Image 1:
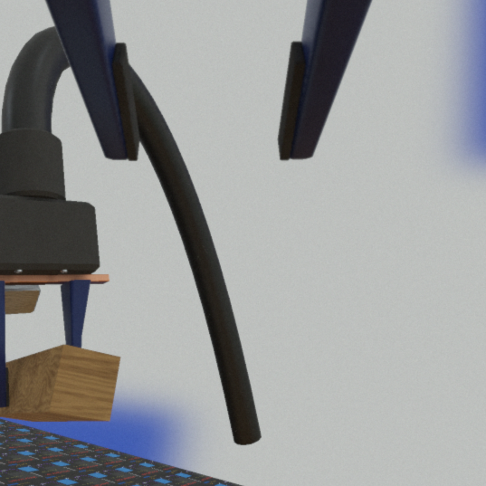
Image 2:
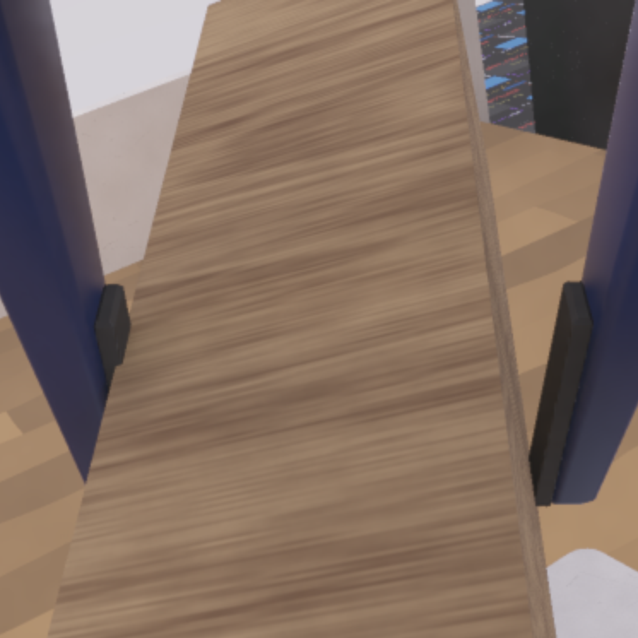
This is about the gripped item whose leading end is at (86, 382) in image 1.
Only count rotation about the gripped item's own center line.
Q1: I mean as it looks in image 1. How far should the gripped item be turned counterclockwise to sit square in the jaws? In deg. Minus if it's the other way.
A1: +16.6
